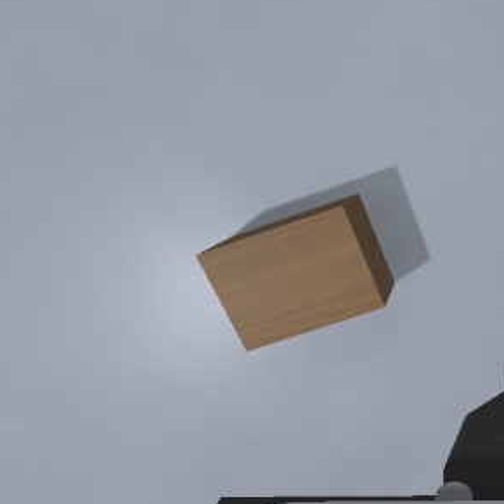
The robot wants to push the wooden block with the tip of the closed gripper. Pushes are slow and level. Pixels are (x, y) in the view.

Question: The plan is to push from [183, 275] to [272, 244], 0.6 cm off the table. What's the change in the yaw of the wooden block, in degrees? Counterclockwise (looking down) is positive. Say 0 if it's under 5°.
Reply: -25

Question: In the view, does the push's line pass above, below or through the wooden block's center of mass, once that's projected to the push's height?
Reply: Above it

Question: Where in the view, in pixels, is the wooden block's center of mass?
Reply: [304, 270]
